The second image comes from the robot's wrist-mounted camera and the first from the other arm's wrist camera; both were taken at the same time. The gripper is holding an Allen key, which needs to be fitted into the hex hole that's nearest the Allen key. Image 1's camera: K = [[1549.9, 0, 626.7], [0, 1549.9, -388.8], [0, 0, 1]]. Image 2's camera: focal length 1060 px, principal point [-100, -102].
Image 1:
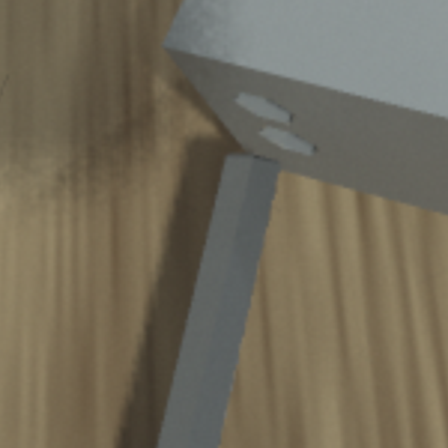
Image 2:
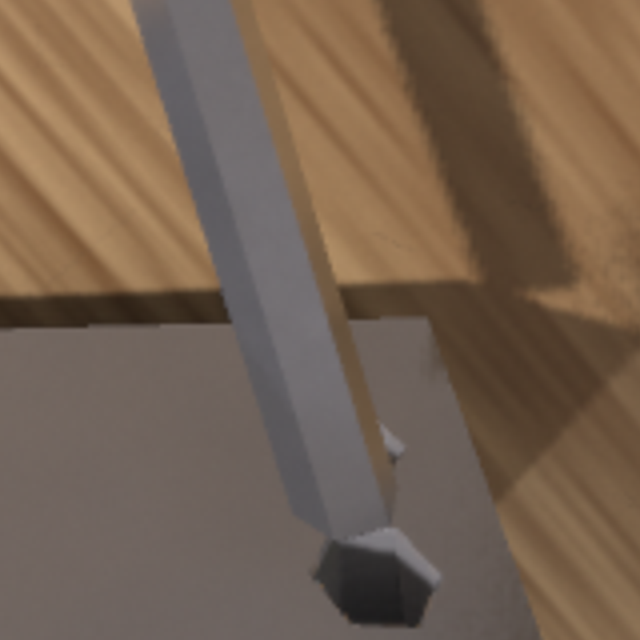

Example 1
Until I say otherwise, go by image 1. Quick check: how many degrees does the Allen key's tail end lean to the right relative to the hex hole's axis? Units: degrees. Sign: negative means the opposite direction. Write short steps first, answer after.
Tip at [254, 159]
20 mm back along its center line: [214, 333]
If it were straight, that would be at [184, 324]
The difference has a component of 32.0 px to the right
At about 8.5 px/mm, that's 32.0 / 8.5 = 3.8 mm
Its tail end leans asin(3.8 / 20) = 11° that way, so its tip points to the left
=> 11

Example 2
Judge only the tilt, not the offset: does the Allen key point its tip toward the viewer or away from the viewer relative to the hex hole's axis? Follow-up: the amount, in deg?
toward, 4°

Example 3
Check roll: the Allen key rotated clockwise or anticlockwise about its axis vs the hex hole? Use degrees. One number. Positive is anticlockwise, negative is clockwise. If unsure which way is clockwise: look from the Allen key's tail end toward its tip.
12
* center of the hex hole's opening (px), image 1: [265, 108]
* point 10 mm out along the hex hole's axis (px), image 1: [231, 185]
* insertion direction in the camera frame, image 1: [0.27, -0.76, 0.59]
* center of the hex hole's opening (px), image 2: [374, 574]
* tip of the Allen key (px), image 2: [346, 505]
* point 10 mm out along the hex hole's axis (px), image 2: [362, 468]
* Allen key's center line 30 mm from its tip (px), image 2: [229, 126]
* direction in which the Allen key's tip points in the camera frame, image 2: [0.32, 0.94, 0.12]
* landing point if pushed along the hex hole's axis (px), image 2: [354, 570]
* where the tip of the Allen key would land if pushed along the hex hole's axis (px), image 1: [275, 111]

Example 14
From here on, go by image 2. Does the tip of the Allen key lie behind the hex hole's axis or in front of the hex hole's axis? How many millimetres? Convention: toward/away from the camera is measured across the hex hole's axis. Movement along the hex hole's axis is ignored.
behind, 0.1 mm
